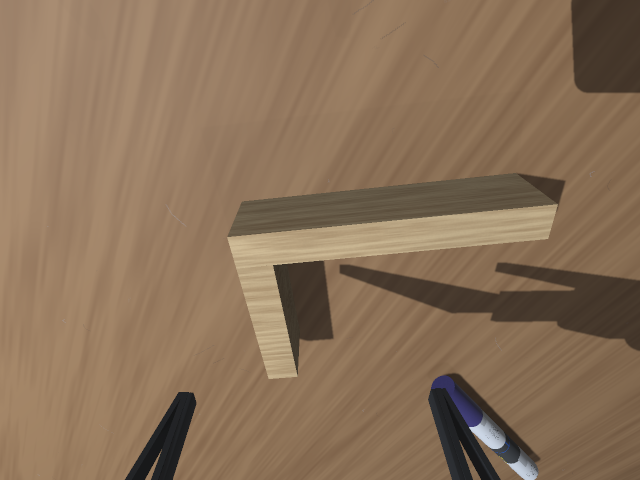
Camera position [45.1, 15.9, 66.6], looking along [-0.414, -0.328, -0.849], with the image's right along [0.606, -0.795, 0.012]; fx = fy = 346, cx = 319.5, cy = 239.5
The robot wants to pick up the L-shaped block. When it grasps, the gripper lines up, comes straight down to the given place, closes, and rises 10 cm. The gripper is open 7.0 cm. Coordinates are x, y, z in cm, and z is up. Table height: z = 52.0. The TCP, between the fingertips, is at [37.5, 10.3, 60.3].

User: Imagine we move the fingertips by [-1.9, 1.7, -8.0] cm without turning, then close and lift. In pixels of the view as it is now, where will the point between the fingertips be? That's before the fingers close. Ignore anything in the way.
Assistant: [264, 257]

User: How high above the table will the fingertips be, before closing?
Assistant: 0.3 cm

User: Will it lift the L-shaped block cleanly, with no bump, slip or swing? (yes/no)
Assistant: yes
